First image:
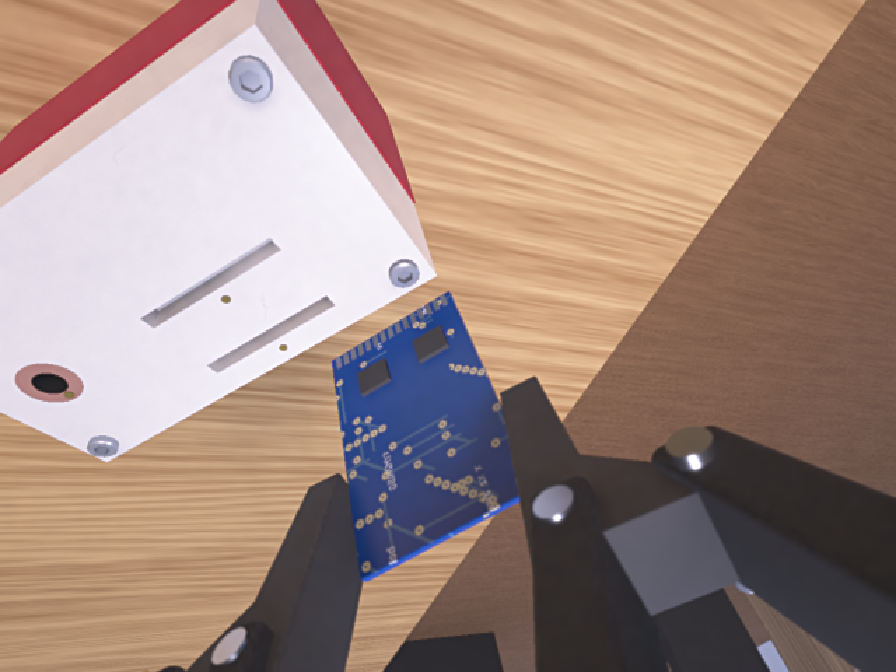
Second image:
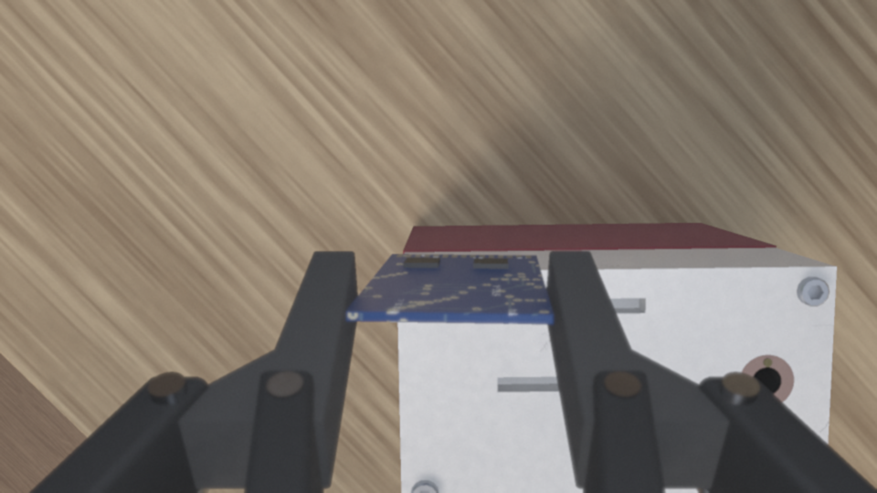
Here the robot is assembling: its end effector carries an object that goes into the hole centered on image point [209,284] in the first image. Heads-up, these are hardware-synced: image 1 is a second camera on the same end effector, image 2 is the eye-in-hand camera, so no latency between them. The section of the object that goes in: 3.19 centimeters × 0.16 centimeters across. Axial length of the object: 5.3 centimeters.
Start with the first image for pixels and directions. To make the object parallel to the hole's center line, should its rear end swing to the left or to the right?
left
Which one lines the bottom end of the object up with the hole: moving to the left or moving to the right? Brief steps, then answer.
Tip at (390, 327), hole at (209, 284)
Gap along the axis ≈ 3.9 mm
Pushed straight in, it lands at (388, 317)
Its miss has a component of 177.5 px to the right
Scale that way ≈ 4.71 px/mm
Offset = 177.5 / 4.71 = 37.7 mm
So: left
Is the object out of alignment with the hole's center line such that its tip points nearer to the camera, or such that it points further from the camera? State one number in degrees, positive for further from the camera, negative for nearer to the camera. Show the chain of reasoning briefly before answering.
Tip at (390, 327)
50 mm back along its center line: (443, 519)
If it were straight, that would be at (430, 531)
The difference has a component of 10.3 px nearer to the camera
At about 3.27 px/mm, that's 10.3 / 3.27 = 3.1 mm
Its rear end leans asin(3.1 / 50) = 4° that way, so its tip points further from the camera
So: 4
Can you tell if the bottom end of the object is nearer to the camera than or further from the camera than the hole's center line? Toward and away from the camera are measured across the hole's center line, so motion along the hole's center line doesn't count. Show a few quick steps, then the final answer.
The first image: tip at (390, 327), hole at (209, 284)
The second image: tip at (463, 258), hole at (570, 383)
Let g be the gap along the axis, d the offset away from the first image's camera, and s the offset to the right in the first image
s ≈ 37.7 mm
In the first image it looks 2.1 mm out along the axis: 0.62 g + 0.76 d - 0.2 s = 2.1
In the second image it looks -8.1 mm across the axis (right is positive): 0.9 d - 0.44 s = -8.1
Solving: g = 4.0 mm, d = 9.4 mm
So: further
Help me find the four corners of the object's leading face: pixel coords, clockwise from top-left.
(331, 360), (448, 290), (452, 294), (335, 364)
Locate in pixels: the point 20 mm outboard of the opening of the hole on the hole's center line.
(197, 352)
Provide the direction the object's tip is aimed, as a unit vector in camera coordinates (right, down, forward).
[-0.25, -0.62, 0.74]
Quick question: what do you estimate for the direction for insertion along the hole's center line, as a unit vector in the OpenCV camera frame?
[-0.21, -0.67, 0.71]
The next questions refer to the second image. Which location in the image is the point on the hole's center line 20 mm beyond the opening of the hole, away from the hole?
(586, 413)
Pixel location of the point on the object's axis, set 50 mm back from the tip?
(449, 313)
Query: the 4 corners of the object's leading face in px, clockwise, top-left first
(392, 253), (536, 255), (536, 262), (392, 260)
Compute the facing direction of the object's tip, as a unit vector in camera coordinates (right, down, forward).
[0.07, -0.15, 0.99]
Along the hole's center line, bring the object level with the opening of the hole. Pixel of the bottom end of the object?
(463, 255)
